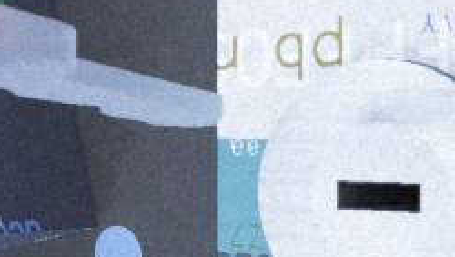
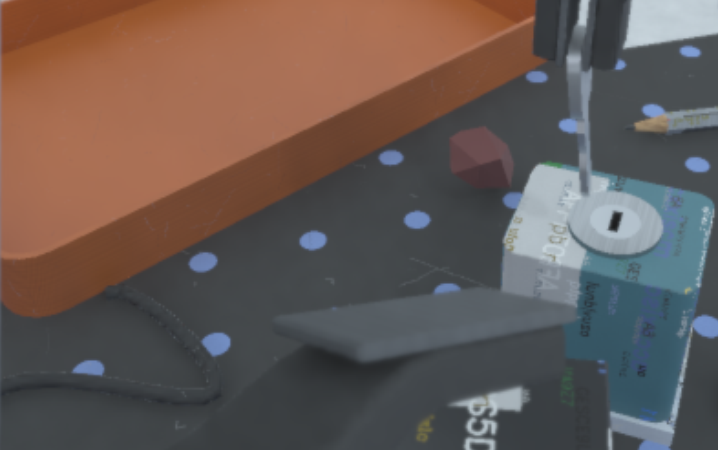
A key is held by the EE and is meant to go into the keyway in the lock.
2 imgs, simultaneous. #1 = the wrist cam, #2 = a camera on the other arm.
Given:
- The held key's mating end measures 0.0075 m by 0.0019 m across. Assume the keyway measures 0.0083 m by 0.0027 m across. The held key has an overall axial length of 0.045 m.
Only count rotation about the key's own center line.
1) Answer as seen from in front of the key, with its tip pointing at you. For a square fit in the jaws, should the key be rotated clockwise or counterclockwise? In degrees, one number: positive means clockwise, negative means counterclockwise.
-6
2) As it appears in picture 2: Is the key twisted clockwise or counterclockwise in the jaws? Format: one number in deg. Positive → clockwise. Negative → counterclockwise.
-6
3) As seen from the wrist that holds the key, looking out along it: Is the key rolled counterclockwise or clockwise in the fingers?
Counterclockwise
